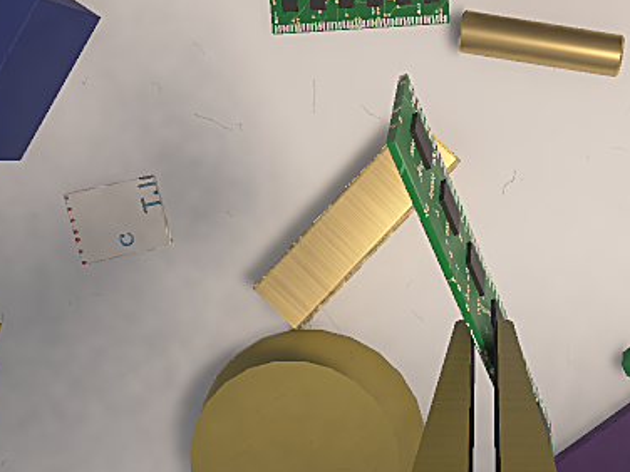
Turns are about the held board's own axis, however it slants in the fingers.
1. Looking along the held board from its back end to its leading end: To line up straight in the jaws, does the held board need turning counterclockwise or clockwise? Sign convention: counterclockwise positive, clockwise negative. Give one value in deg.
-20

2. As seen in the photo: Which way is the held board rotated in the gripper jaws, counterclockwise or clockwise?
Counterclockwise
